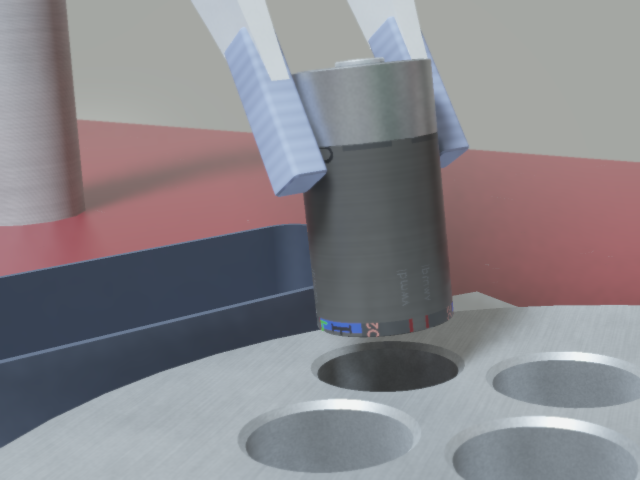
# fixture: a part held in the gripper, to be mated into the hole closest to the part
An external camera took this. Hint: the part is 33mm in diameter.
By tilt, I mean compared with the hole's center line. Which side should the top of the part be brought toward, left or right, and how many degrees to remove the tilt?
Right, 4°

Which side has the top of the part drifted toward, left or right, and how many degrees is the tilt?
Left, 4°

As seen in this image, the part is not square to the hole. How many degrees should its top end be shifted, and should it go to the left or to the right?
4 degrees, to the right

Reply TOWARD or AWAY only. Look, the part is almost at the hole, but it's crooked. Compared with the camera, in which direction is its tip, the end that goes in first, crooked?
TOWARD

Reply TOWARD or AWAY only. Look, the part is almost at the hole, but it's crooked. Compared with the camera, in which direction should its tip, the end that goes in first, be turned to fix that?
AWAY

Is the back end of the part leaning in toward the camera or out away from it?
away
